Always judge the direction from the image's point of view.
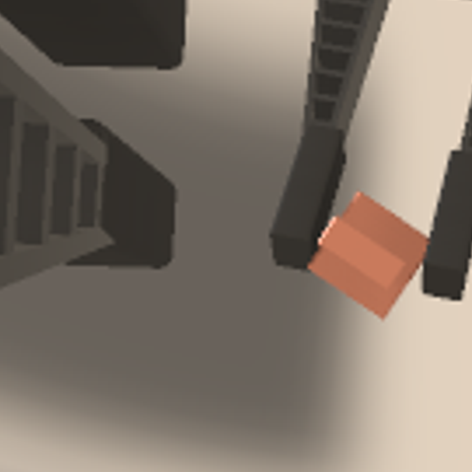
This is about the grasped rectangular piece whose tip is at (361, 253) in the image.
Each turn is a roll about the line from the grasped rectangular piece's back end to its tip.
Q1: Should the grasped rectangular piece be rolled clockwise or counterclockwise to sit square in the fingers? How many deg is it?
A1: 23 degrees counterclockwise
